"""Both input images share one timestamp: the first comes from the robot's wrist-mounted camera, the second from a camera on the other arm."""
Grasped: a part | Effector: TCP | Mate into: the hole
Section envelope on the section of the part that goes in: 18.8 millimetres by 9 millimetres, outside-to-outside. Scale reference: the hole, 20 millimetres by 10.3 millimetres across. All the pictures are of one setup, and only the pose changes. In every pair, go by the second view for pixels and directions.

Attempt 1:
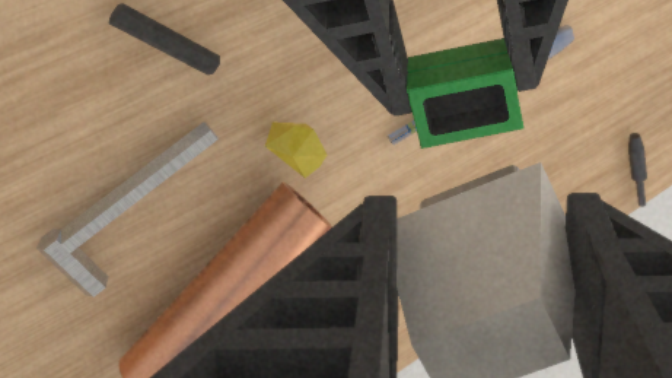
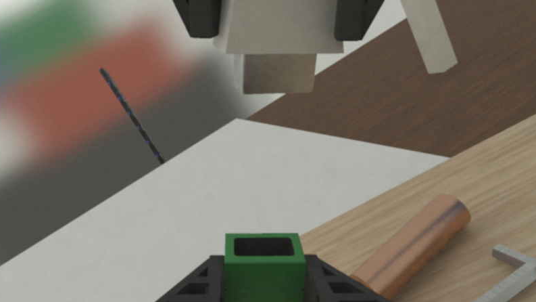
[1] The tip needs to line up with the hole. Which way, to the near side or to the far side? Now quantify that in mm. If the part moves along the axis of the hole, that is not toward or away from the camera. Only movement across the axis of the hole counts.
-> 7.8 mm to the far side
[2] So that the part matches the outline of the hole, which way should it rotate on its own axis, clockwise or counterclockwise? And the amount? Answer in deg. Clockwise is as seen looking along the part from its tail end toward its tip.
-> 13 degrees clockwise
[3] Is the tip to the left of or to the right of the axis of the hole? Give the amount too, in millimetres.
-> 0.6 mm right
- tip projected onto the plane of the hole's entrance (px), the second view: (264, 261)

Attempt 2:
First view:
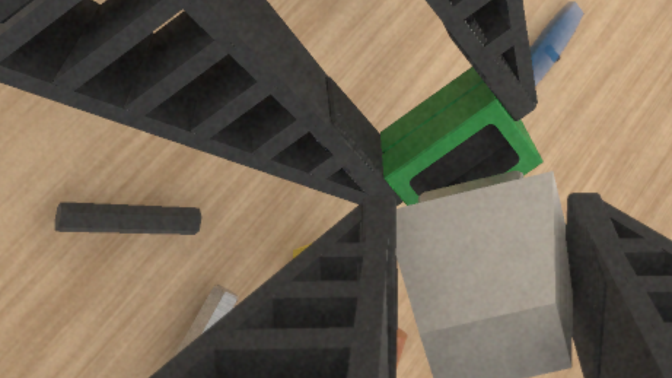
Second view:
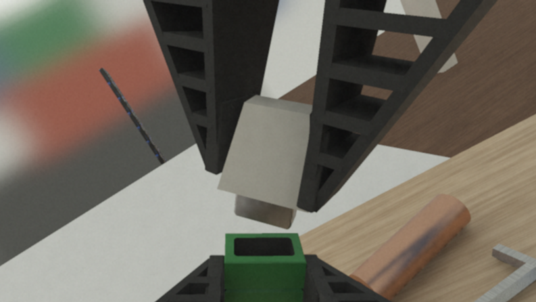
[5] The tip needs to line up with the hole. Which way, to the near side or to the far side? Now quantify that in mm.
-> 0.4 mm to the near side
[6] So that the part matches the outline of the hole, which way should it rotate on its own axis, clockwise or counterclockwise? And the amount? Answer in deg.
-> 21 degrees counterclockwise
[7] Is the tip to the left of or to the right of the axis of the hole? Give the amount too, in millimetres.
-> 0.0 mm
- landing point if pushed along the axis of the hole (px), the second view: (263, 245)

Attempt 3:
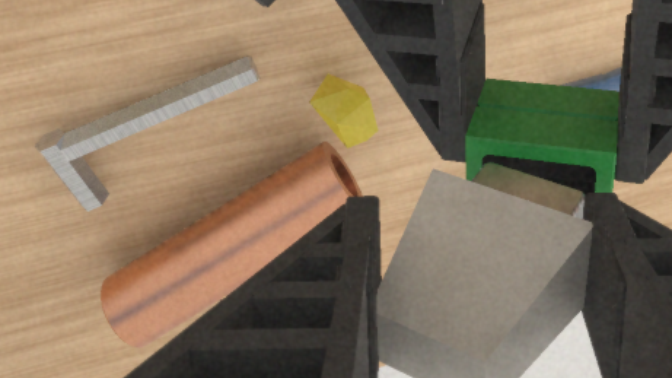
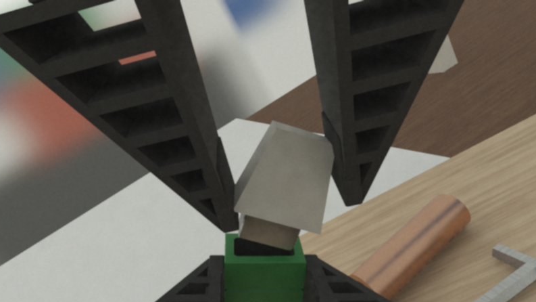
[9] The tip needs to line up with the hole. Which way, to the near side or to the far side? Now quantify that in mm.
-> 0.5 mm to the far side
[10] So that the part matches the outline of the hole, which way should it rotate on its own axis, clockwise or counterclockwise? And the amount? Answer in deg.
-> 0 degrees
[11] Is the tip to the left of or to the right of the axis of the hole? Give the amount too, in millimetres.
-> 0.1 mm right
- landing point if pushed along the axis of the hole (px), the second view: (263, 247)

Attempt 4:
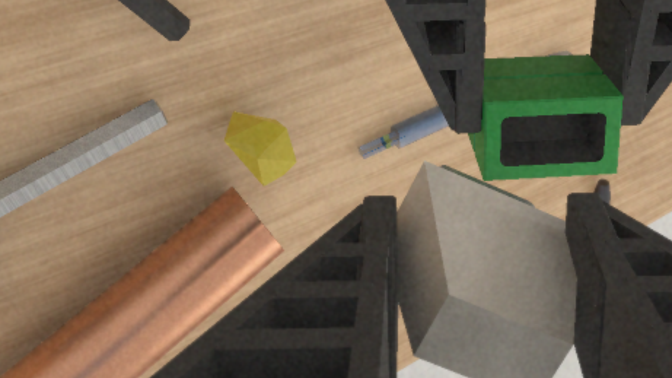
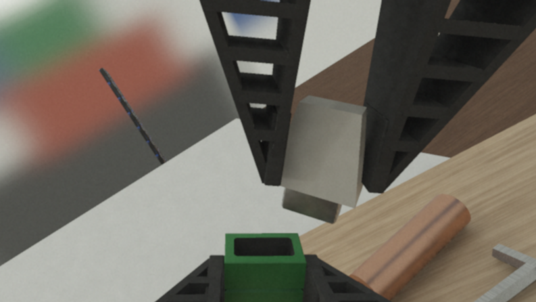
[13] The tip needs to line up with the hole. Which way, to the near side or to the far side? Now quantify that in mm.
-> 8.9 mm to the near side
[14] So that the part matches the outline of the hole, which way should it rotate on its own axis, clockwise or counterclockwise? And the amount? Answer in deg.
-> 26 degrees counterclockwise
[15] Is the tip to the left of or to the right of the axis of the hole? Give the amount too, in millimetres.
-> 14.8 mm right
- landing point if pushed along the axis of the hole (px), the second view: (307, 235)

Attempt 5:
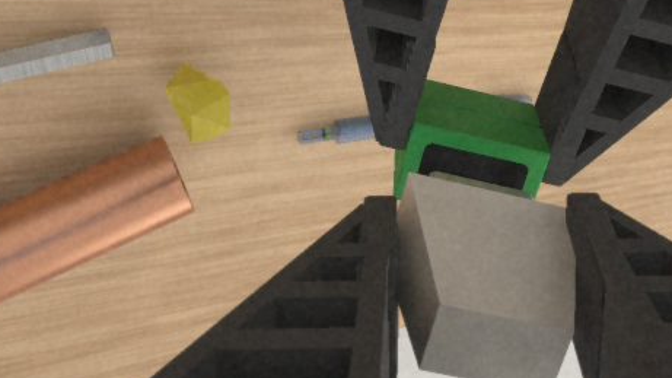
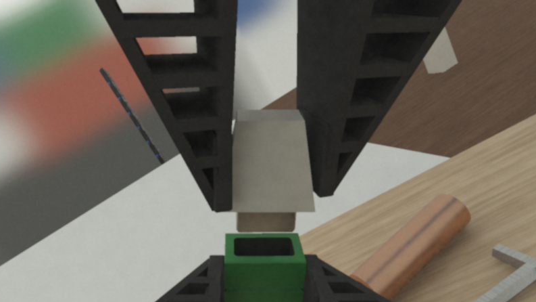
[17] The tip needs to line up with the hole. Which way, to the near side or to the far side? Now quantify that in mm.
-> 0.0 mm
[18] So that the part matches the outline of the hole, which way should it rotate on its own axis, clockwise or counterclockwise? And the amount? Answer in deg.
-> 0 degrees
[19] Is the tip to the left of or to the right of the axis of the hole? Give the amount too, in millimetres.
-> 0.0 mm
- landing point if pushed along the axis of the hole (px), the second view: (263, 246)
